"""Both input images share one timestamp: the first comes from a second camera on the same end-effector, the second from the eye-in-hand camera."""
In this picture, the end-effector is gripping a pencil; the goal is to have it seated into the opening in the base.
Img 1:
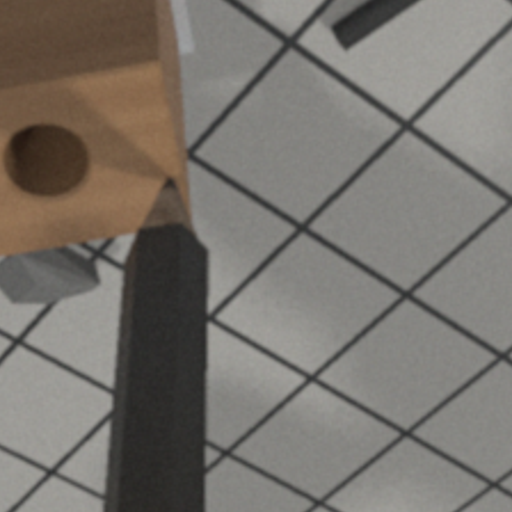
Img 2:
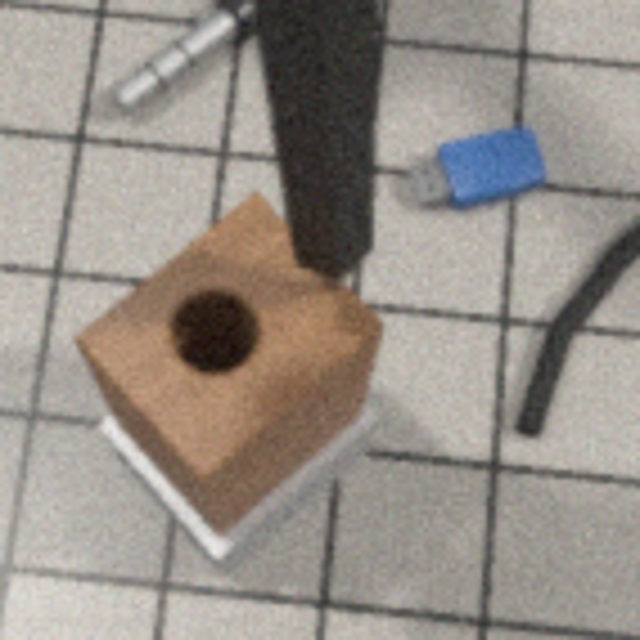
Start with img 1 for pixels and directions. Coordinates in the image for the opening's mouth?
(45, 163)

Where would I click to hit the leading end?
(170, 180)

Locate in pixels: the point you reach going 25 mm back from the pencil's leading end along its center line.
(164, 295)

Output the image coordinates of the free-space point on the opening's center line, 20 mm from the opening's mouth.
(42, 258)

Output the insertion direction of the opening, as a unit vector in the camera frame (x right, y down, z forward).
[0.00, -0.73, 0.68]

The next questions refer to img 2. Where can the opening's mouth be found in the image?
(214, 331)

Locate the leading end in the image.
(334, 287)

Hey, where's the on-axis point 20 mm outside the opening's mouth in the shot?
(206, 276)

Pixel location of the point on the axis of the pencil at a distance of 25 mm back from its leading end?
(328, 210)

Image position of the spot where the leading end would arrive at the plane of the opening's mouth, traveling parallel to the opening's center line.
(334, 288)

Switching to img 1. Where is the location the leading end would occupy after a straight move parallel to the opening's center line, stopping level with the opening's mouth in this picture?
(170, 179)

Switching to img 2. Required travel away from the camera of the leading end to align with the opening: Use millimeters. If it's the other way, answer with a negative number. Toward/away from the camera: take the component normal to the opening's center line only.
-6

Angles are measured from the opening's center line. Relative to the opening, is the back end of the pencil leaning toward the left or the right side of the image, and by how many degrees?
Toward the left side, 4 degrees

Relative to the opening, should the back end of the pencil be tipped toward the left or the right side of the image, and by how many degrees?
Toward the right side, 4 degrees

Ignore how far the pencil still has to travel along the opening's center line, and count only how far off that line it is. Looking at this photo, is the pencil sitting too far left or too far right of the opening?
It's sitting too far right.

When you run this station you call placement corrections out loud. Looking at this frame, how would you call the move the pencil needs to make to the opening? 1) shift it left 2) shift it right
1
